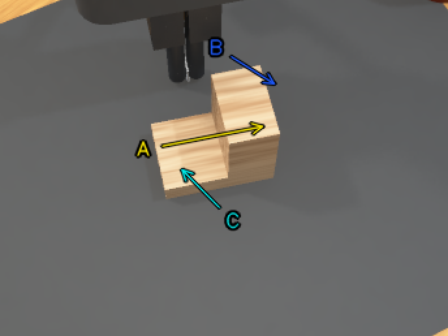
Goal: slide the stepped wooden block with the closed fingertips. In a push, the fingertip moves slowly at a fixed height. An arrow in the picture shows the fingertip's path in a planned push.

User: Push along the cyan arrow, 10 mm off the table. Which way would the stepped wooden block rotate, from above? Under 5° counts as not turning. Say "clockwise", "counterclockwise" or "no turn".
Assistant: clockwise
